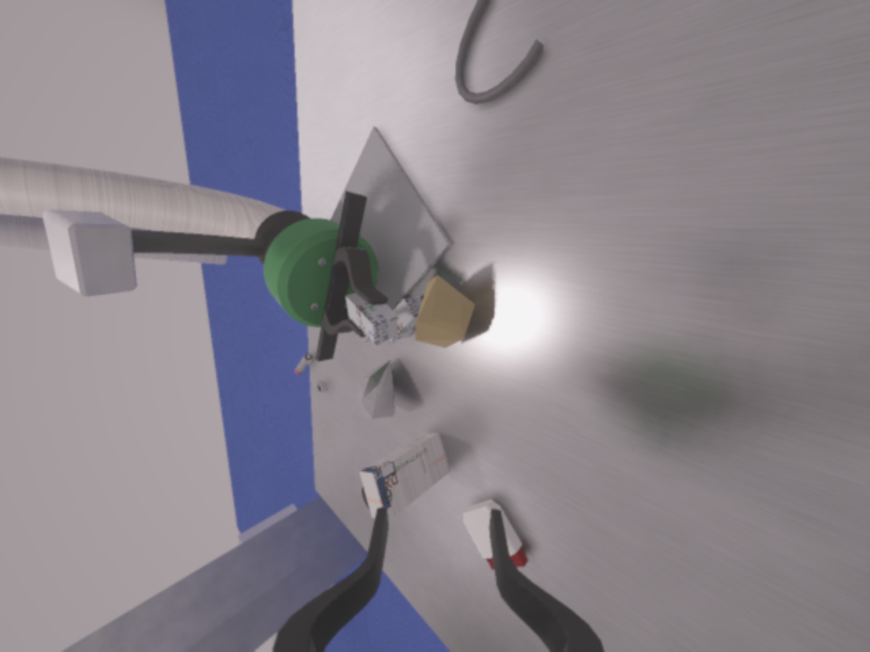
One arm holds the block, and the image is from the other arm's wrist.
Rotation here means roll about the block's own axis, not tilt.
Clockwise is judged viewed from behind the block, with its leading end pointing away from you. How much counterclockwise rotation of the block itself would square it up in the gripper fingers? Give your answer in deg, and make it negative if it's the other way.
20.0
